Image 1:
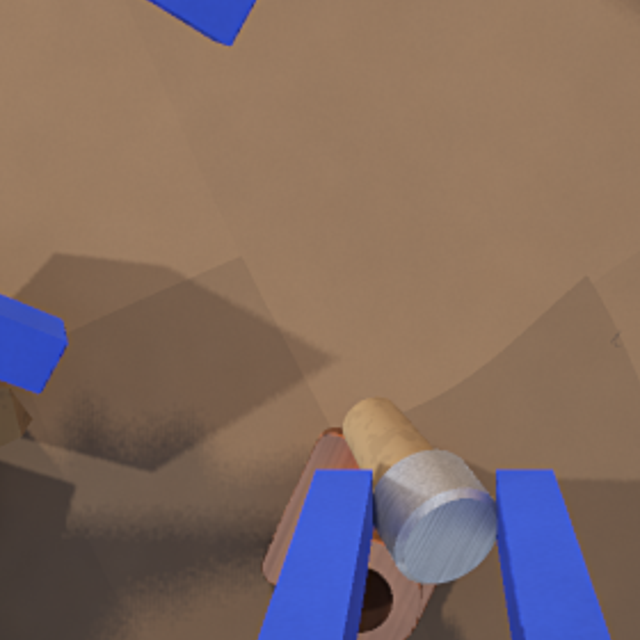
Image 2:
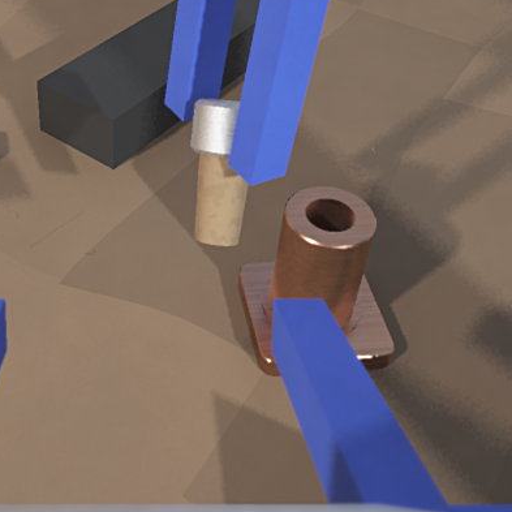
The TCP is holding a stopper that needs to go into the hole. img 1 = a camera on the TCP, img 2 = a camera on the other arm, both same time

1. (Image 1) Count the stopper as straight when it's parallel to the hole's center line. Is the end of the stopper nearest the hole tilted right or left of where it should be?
left

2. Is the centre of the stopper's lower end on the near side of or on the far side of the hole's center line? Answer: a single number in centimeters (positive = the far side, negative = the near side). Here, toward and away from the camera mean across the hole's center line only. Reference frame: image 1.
-3.25

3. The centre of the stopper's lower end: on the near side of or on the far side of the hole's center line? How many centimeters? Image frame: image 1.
3.25 cm to the near side

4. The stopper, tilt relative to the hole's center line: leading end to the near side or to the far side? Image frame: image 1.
near side

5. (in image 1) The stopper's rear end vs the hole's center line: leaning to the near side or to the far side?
far side

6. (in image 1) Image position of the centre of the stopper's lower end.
(371, 423)

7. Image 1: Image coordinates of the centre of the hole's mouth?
(357, 599)

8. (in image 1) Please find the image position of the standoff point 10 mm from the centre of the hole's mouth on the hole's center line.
(353, 624)

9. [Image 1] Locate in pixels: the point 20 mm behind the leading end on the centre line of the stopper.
(418, 491)

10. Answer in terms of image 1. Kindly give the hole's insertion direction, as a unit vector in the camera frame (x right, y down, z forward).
[0.00, -0.12, 0.99]

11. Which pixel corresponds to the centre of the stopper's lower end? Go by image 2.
(216, 240)

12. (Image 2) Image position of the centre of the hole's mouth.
(330, 214)

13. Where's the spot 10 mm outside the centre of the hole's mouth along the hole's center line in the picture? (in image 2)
(337, 184)

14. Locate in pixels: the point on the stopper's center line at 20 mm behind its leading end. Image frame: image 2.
(226, 155)

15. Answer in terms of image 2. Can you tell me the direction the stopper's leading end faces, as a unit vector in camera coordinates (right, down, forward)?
[-0.10, 0.99, 0.14]

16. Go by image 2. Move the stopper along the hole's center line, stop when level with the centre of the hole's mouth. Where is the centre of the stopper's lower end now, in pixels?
(215, 253)

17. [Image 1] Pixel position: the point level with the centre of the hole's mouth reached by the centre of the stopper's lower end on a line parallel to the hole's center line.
(372, 417)
